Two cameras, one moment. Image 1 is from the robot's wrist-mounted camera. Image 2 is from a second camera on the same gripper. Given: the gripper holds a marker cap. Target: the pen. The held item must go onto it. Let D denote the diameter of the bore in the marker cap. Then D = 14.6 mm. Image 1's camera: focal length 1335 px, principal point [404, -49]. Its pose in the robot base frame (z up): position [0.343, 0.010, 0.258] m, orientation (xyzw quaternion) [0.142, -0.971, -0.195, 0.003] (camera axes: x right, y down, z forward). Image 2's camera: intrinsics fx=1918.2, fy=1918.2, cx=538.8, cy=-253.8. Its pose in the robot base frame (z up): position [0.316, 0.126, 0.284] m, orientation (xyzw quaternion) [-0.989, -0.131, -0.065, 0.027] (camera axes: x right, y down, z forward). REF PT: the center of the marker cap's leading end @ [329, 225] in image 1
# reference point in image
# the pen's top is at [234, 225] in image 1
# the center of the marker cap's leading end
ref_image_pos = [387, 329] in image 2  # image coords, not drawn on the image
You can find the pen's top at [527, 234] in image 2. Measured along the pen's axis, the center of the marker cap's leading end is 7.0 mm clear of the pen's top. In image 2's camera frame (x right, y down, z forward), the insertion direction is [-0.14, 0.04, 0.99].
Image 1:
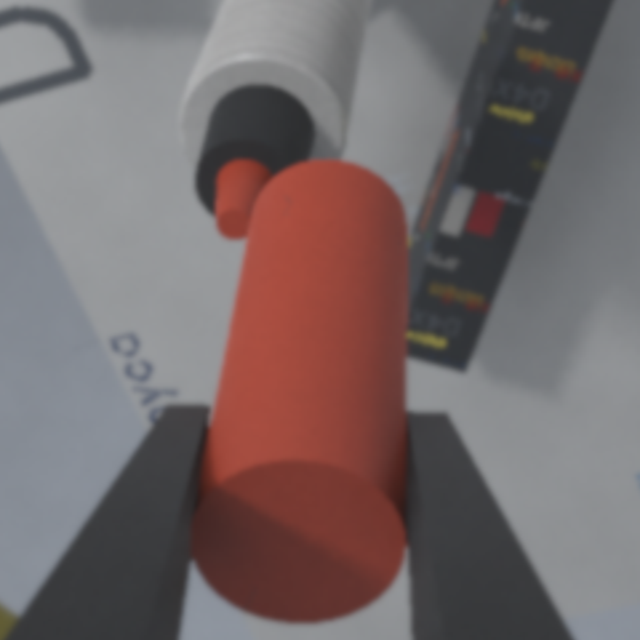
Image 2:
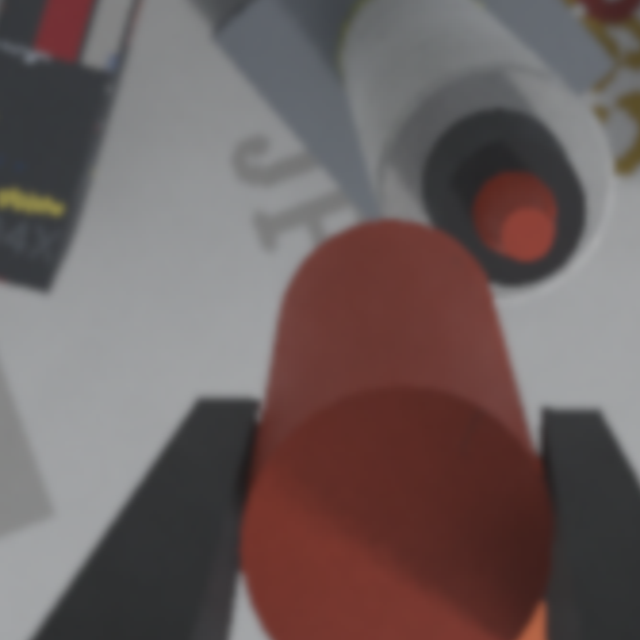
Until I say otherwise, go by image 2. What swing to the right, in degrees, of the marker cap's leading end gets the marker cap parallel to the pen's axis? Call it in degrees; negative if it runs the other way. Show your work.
Leading end at [387, 329]
30 mm back along its center line: [394, 462]
If it were straight, that would be at [417, 461]
The difference has a component of 22.5 px to the left
At about 16.78 px/mm, that's 22.5 / 16.78 = 1.3 mm
Its rear end leans asin(1.3 / 30) = 2° that way, so its leading end points to the right
Answer: -2
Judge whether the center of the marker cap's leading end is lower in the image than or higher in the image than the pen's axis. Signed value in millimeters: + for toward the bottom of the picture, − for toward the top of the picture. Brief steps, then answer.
Leading end at [387, 329], pen at [527, 234]
Gap along the axis ≈ 7.0 mm
Pushed straight on, it lands at [382, 305]
Its miss has a component of 66.7 px toward the bottom of the picture
Scale that way ≈ 12.74 px/mm
Offset = 66.7 / 12.74 = 5.2 mm
Answer: 5.2
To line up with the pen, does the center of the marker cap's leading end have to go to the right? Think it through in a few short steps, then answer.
Leading end at [387, 329], pen at [527, 234]
Gap along the axis ≈ 7.0 mm
Pushed straight on, it lands at [382, 305]
Its miss has a component of 144.9 px to the left
Scale that way ≈ 12.58 px/mm
Offset = 144.9 / 12.58 = 11.5 mm
Answer: yes
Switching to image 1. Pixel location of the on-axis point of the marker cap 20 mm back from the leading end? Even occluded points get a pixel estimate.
[317, 348]
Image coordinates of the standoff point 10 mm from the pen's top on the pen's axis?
[218, 278]
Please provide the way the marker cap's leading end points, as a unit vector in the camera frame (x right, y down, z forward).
[0.00, -0.38, 0.93]
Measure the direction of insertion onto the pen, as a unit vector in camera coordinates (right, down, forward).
[0.05, -0.38, 0.92]
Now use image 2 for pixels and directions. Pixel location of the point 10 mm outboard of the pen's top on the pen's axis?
[545, 263]
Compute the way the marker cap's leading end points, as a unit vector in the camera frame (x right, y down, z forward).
[-0.09, 0.04, 1.00]
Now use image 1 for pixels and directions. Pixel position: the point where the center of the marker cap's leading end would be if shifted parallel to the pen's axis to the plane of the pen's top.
[335, 189]
